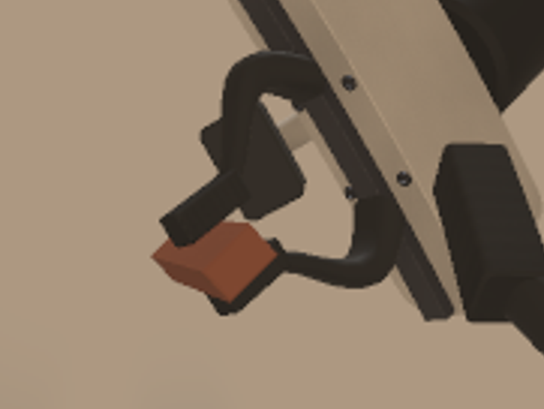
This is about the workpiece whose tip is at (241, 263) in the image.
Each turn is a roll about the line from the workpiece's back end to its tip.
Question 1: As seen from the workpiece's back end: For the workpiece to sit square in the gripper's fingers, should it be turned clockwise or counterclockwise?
counterclockwise
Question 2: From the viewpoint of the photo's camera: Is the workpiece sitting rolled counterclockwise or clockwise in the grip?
counterclockwise
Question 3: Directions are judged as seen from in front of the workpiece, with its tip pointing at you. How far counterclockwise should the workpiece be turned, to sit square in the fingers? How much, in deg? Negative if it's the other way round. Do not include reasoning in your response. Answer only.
-10
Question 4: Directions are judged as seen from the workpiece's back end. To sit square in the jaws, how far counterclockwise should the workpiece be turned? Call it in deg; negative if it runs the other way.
10
